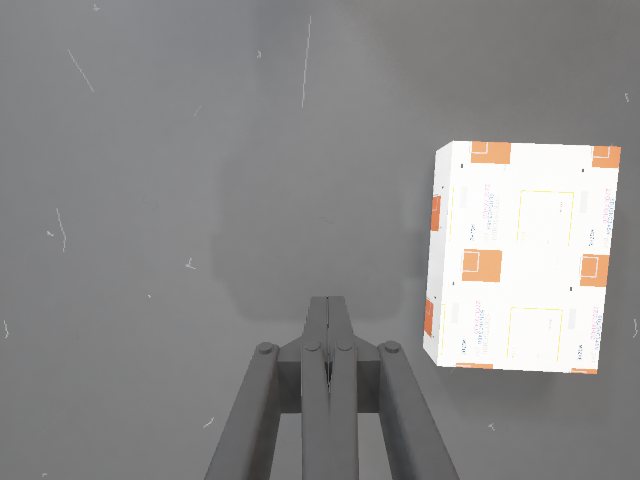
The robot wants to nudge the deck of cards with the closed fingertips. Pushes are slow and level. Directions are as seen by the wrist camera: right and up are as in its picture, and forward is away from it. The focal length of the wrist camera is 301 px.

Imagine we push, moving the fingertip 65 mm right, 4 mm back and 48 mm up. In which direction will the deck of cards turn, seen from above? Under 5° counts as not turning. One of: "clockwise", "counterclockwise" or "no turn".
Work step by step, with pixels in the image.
The push goes from (327, 316) to (473, 211).
In the image, it goes mostly right.
The center of mass is at (512, 256). Projected to the push's height, it's at (517, 258).
The push's line passes above the center of mass.
Pushing right, above the center of mass, turns it clockwise.
Answer: clockwise

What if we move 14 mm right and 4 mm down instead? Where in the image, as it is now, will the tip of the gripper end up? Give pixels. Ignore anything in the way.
(359, 324)

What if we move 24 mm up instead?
(327, 264)

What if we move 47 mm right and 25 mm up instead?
(429, 261)
